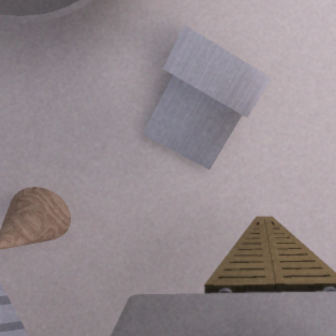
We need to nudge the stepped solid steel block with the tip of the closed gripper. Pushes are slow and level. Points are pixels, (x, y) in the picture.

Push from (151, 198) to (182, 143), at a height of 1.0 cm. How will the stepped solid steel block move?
It slides along with almost no turn.
